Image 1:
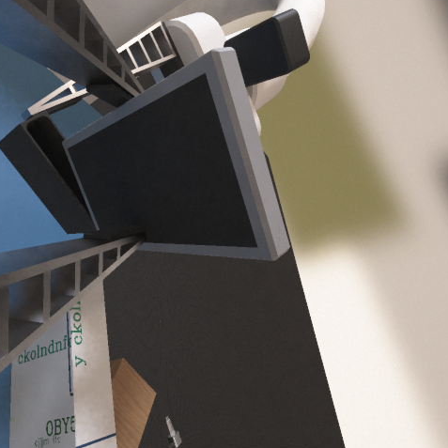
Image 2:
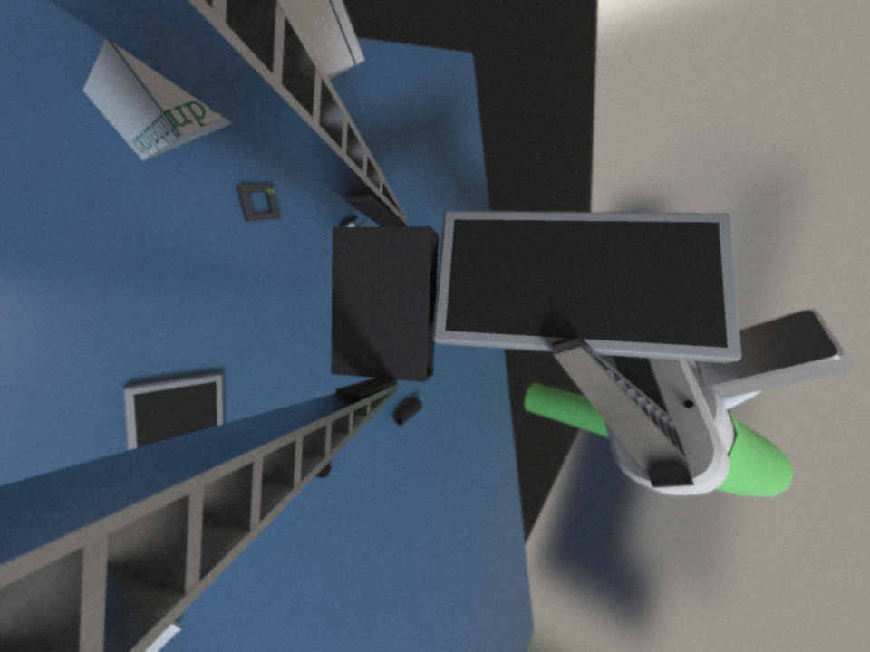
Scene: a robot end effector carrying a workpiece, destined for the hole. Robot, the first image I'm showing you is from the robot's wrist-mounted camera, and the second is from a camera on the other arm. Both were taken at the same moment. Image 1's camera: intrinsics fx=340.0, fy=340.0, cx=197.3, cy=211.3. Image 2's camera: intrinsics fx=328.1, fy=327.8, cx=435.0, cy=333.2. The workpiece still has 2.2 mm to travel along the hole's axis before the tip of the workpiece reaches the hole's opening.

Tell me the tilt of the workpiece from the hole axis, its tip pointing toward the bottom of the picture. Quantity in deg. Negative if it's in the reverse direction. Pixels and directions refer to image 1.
0
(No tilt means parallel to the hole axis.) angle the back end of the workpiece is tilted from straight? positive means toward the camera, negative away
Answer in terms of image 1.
+3°
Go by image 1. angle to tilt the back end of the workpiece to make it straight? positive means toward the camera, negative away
-3°
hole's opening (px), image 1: (73, 173)
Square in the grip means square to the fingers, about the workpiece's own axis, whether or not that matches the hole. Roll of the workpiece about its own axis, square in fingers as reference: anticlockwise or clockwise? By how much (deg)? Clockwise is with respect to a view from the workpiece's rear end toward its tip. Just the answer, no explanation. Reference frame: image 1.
21° anticlockwise
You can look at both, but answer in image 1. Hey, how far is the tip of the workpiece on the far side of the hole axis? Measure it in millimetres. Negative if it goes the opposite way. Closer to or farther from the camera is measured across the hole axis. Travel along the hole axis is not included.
3.2
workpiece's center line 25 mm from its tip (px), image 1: (111, 189)
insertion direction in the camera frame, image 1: [-0.68, 0.07, 0.73]
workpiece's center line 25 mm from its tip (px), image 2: (499, 278)
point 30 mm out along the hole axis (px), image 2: (504, 308)
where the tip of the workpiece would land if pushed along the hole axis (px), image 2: (433, 276)
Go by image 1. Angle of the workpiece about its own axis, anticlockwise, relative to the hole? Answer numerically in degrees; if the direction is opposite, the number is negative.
-15
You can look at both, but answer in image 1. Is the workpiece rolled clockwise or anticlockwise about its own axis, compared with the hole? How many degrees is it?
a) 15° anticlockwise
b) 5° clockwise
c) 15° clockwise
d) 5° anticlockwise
c
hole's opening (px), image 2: (432, 305)
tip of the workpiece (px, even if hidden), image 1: (90, 194)
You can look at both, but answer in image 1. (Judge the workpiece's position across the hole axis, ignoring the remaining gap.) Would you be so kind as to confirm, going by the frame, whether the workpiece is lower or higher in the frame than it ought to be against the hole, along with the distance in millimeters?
Lower, 12.1 mm
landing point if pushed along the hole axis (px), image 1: (88, 194)
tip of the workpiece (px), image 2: (439, 276)
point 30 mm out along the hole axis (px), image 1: (102, 162)
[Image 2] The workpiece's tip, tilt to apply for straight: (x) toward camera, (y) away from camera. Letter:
y
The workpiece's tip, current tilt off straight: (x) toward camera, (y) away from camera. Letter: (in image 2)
x
